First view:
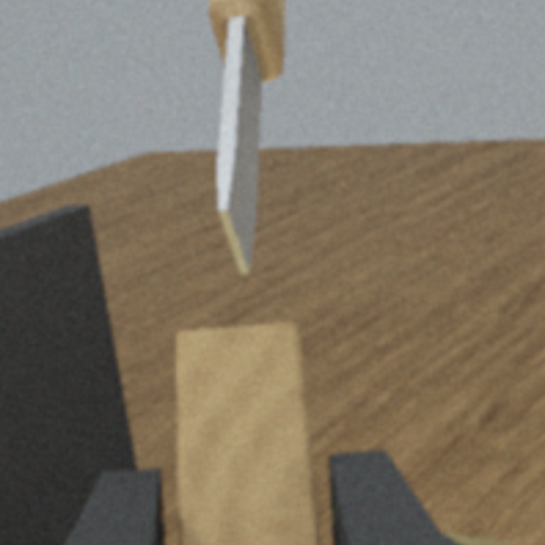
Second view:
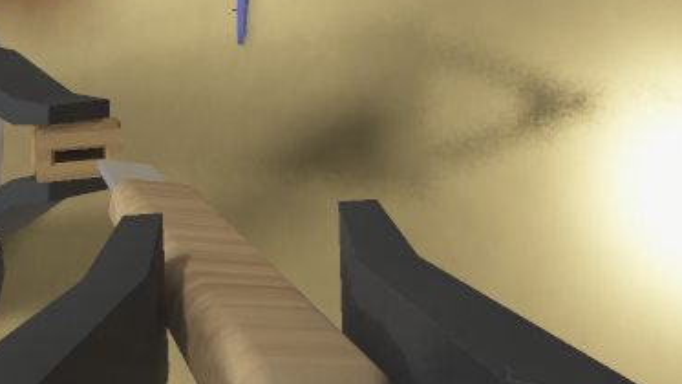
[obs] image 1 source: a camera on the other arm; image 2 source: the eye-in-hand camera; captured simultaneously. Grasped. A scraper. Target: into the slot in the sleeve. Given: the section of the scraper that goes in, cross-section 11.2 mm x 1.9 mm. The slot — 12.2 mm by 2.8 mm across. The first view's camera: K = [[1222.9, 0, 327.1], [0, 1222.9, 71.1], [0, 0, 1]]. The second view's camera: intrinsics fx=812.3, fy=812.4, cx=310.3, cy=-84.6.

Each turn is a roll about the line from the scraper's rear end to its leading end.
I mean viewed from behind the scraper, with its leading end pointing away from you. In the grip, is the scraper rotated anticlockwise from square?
no
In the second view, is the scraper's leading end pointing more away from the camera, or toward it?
away
